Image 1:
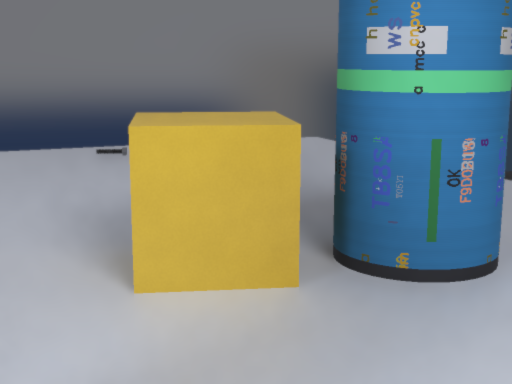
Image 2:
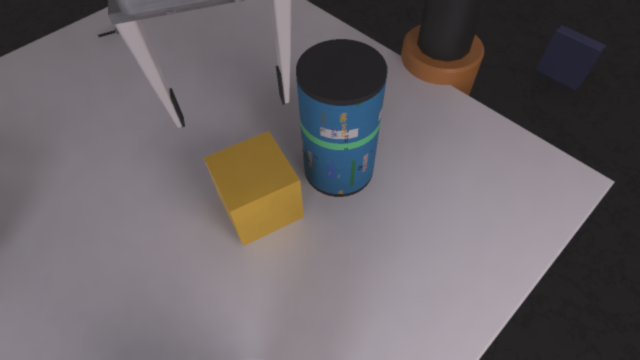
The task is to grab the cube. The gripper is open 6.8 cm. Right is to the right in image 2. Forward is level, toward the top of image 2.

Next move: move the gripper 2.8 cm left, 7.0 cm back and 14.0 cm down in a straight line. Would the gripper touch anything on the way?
Yes
